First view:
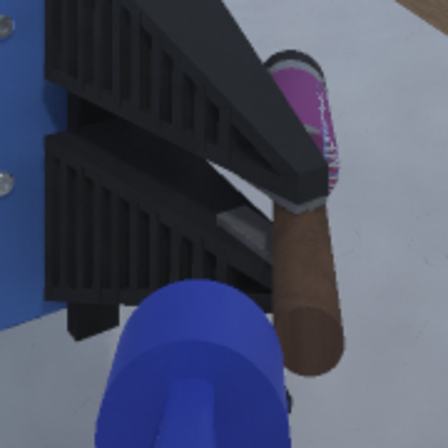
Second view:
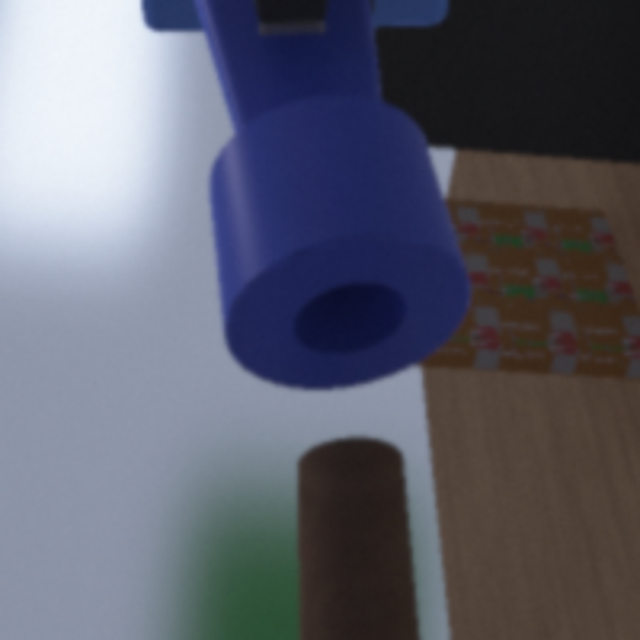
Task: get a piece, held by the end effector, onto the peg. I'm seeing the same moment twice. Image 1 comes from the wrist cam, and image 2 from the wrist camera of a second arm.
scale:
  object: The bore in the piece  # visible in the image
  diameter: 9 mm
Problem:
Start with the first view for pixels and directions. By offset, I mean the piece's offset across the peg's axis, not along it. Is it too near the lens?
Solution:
No
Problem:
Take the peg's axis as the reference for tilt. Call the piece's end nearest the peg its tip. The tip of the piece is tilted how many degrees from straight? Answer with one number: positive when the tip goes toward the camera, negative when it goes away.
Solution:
-7°
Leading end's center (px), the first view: [199, 365]
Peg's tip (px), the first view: [308, 341]
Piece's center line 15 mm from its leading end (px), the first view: [192, 442]
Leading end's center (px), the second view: [350, 319]
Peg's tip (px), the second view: [350, 463]
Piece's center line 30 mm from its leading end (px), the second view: [297, 62]
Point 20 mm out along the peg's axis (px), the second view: [339, 258]
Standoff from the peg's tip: 5.2 mm
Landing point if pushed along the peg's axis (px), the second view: [354, 380]
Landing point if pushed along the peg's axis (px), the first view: [202, 338]
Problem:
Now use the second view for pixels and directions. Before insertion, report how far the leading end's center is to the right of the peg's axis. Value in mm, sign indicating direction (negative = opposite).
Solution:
+0.6
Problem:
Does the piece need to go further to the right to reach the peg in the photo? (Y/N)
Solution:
N
